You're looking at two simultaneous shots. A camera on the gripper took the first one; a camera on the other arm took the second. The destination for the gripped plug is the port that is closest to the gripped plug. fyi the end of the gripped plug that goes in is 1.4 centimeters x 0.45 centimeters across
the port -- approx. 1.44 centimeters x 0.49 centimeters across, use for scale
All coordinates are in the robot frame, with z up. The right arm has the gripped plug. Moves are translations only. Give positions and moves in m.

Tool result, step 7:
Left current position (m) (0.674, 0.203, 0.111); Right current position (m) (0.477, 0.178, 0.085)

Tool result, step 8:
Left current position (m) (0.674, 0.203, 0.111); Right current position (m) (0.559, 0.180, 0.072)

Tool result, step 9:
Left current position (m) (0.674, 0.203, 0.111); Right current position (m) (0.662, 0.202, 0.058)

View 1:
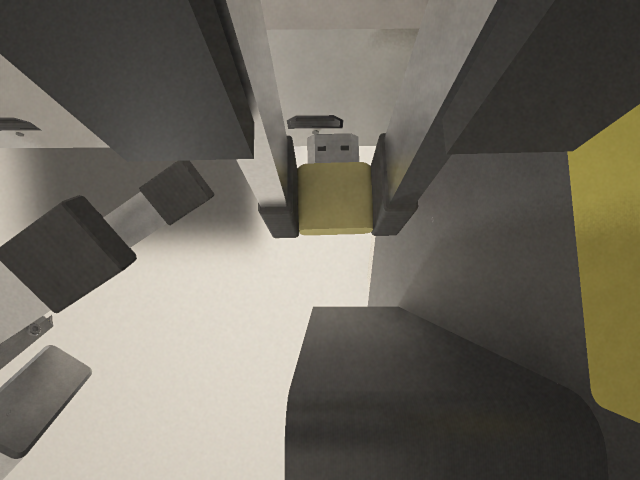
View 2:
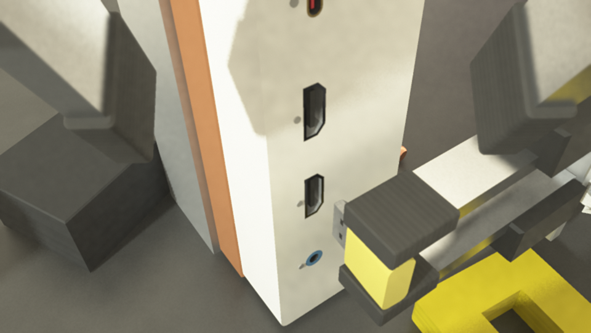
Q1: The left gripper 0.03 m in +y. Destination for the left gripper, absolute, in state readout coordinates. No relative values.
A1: (0.674, 0.233, 0.111)
